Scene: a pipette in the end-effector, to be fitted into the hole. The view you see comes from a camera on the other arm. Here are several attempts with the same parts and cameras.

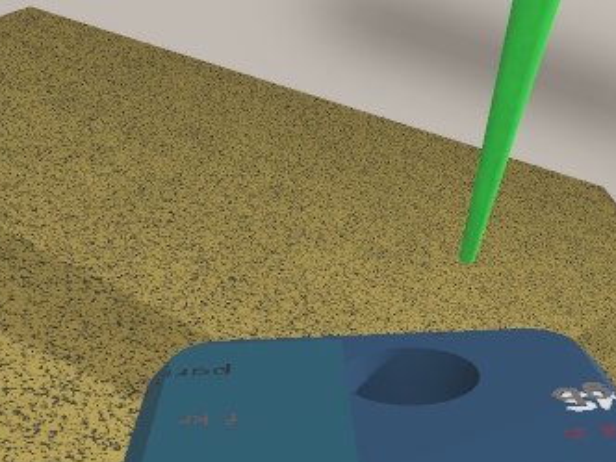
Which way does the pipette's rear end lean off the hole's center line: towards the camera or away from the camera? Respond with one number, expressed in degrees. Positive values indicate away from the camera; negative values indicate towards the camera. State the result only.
-16
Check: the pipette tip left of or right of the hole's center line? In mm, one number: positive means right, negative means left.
4.0
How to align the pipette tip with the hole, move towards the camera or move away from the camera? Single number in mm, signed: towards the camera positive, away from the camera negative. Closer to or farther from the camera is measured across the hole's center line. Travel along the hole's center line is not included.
2.7
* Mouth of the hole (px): [409, 374]
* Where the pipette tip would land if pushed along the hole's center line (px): [462, 361]
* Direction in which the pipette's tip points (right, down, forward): [-0.16, 0.69, 0.70]

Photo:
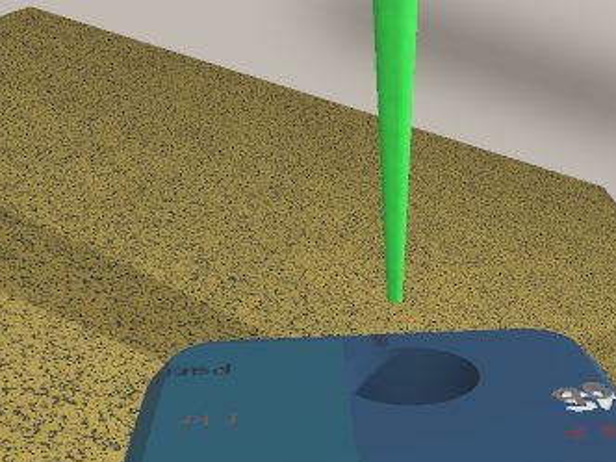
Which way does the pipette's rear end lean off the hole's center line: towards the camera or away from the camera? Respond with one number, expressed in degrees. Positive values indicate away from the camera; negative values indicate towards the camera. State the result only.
0
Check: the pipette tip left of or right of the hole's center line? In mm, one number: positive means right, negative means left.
-1.1
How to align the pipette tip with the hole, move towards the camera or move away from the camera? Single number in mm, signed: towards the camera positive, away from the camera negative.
2.1
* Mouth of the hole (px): [409, 374]
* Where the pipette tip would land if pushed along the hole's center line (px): [394, 363]
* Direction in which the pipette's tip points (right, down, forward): [0.00, 0.88, 0.47]

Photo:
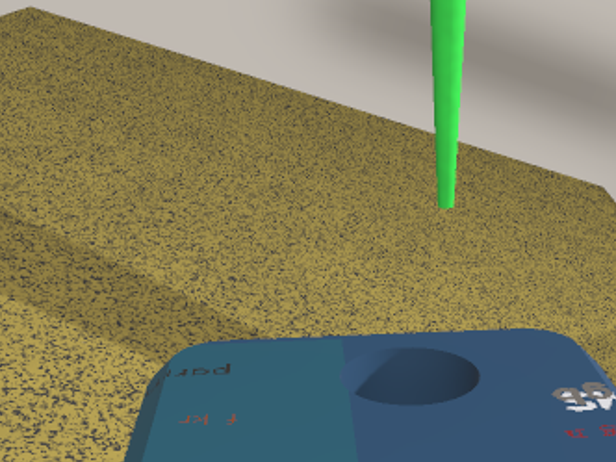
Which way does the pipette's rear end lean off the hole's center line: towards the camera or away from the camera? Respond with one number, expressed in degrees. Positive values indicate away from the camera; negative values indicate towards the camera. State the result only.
0
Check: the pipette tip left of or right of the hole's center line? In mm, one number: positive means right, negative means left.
2.4
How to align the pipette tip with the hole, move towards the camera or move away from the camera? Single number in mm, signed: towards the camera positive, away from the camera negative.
-0.2
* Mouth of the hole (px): [409, 374]
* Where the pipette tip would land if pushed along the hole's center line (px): [441, 376]
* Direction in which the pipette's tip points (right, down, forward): [0.02, 0.88, 0.48]

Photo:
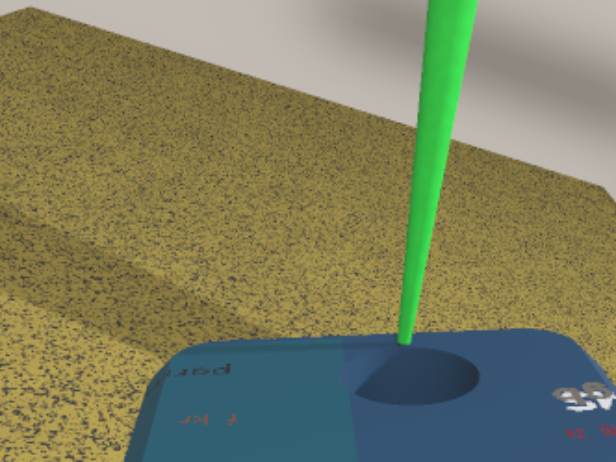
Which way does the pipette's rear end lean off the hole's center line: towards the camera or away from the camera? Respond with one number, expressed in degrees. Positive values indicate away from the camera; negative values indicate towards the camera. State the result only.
0
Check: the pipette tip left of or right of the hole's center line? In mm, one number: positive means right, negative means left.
-0.5
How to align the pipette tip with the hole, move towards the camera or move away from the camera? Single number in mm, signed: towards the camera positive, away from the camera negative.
5.9
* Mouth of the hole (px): [409, 374]
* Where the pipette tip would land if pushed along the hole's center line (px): [403, 344]
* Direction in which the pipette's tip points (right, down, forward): [-0.12, 0.87, 0.48]

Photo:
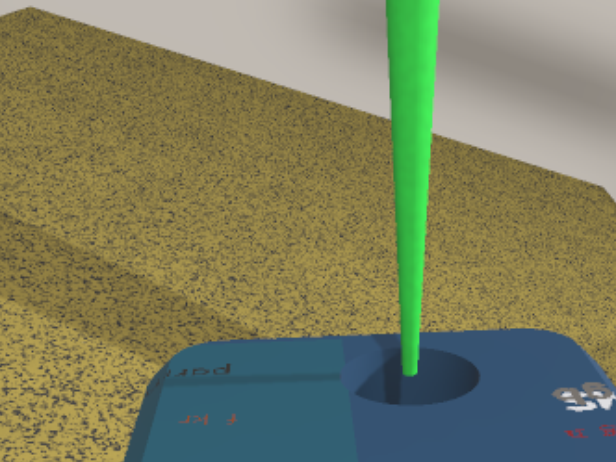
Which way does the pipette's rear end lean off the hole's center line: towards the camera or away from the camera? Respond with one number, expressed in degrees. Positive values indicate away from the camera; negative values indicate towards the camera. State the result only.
0
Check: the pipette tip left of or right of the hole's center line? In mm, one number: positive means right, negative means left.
0.0
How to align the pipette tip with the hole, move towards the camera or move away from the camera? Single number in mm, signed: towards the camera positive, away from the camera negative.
0.0
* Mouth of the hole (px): [409, 374]
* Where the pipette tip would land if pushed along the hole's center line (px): [409, 374]
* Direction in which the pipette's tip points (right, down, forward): [0.01, 0.88, 0.48]
